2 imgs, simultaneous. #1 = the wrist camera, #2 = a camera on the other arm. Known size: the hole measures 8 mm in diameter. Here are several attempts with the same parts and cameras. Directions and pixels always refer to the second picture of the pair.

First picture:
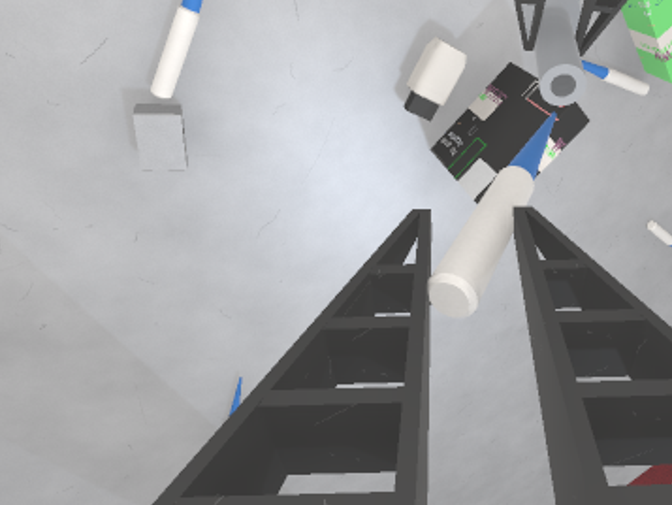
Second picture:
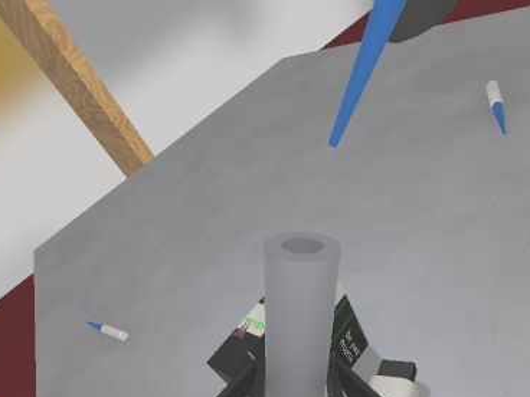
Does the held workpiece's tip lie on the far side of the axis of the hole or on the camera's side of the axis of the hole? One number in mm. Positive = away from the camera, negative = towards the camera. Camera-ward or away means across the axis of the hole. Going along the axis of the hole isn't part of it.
+1.1
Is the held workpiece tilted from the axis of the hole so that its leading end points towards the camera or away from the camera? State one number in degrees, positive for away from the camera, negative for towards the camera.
+8
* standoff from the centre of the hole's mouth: 16.7 mm

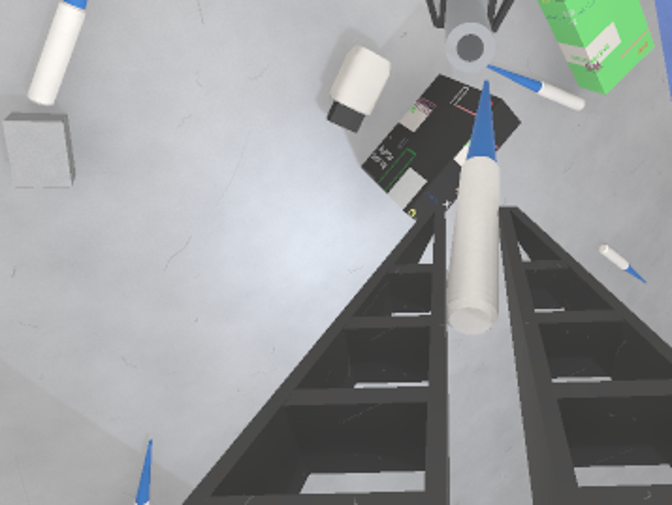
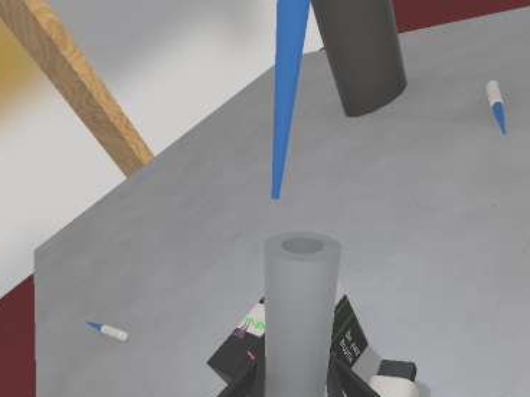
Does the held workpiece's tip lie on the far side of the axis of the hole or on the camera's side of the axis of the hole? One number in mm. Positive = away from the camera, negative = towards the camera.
+7.3
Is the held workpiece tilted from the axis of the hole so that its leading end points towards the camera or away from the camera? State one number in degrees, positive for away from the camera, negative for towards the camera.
-4
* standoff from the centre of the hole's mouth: 6.3 mm

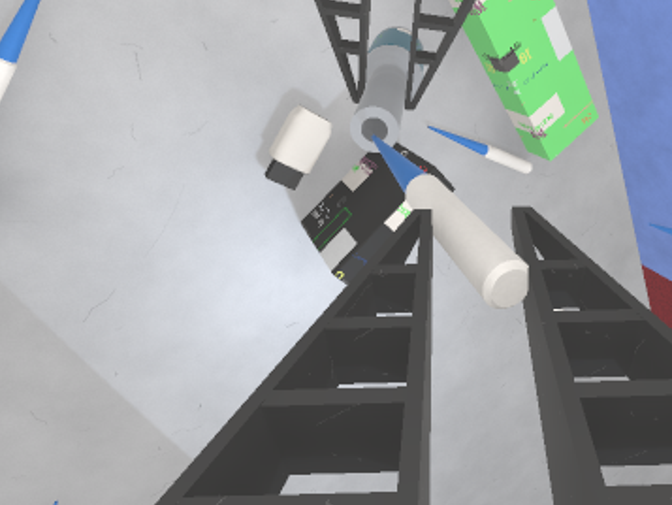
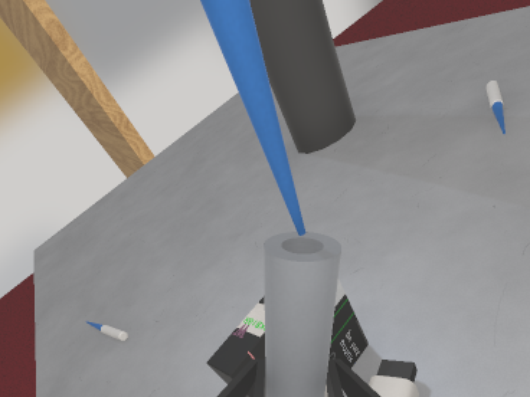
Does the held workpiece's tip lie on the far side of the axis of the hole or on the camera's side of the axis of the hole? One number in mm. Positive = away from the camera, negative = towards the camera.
+1.5
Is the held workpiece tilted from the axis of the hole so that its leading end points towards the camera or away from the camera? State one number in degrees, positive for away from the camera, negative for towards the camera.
+11
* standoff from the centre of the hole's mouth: 1.7 mm
